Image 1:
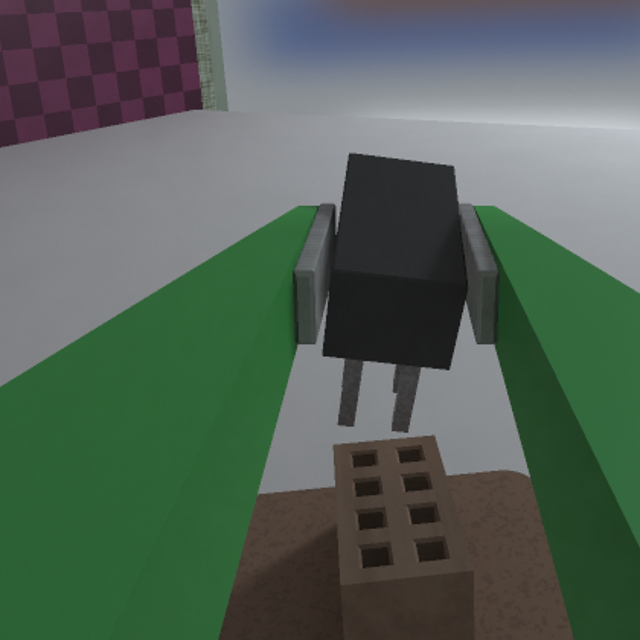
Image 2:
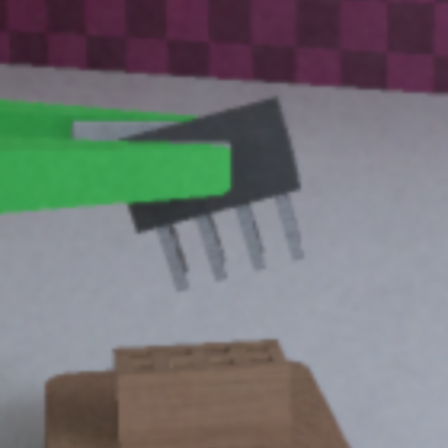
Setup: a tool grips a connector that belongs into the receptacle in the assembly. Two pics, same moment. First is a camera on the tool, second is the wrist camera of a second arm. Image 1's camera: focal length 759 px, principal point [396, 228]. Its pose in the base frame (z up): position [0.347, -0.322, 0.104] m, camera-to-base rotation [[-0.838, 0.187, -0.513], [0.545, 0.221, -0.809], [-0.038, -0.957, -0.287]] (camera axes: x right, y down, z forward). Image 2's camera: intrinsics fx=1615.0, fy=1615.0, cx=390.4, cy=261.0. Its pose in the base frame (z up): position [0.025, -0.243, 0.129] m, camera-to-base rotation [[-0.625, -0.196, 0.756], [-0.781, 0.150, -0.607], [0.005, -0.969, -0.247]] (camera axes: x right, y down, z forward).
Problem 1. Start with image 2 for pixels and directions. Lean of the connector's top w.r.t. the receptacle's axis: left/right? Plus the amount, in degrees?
15° left
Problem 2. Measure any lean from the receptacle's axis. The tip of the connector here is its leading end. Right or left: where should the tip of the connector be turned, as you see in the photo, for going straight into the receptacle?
left
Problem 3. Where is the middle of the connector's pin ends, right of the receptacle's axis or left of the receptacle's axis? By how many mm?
8.5 mm right
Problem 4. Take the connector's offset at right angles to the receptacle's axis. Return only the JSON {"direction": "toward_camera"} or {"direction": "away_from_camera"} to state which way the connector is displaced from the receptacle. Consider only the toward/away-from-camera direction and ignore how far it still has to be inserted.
{"direction": "away_from_camera"}
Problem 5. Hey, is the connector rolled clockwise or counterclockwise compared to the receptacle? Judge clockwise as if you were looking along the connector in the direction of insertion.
clockwise
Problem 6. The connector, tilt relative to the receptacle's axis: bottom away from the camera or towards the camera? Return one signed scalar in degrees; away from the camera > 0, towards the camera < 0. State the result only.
+10
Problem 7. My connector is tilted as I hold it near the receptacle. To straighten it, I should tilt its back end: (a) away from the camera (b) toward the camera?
a
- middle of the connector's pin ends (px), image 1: [376, 367]
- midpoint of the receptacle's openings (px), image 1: [394, 499]
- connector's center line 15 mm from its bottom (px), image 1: [387, 293]
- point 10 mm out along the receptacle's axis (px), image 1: [391, 443]
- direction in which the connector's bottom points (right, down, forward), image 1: [-0.13, 0.84, 0.52]
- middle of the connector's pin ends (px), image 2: [239, 264]
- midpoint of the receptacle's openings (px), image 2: [199, 356]
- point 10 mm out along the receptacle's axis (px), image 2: [198, 309]
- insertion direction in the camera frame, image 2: [-0.01, 0.97, 0.25]
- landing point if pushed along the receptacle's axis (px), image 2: [241, 352]
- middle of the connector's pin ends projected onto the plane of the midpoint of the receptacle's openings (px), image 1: [381, 468]
